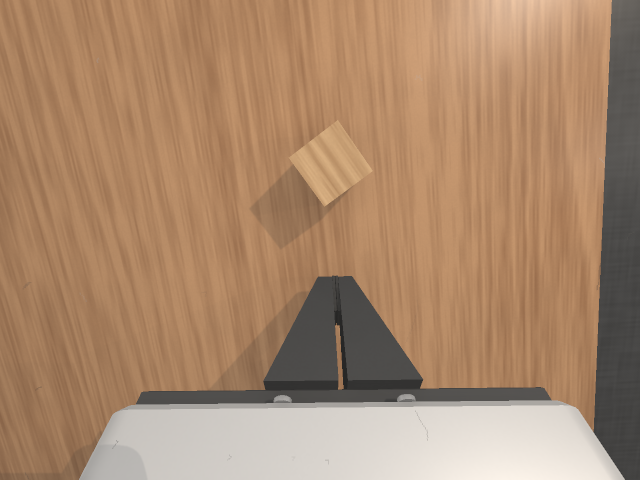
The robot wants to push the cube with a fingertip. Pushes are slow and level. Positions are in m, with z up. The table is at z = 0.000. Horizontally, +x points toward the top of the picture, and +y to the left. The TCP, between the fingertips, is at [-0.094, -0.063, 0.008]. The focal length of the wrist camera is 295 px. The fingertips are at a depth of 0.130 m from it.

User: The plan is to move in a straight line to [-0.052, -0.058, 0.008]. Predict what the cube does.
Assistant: It slides, and turns clockwise by about 15° (seen from above).
